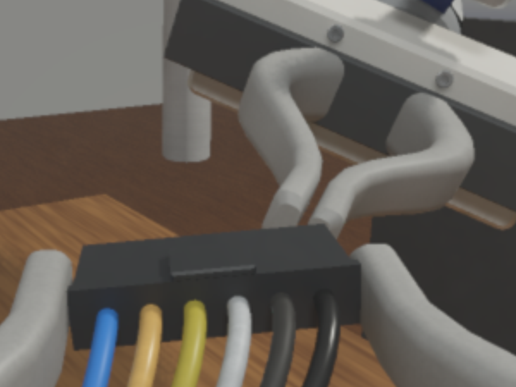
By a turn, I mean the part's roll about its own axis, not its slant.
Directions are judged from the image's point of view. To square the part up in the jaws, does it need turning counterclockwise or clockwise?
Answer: clockwise
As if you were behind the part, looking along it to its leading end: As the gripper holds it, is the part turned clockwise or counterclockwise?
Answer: counterclockwise
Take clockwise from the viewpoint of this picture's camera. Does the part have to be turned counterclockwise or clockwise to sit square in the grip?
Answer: clockwise
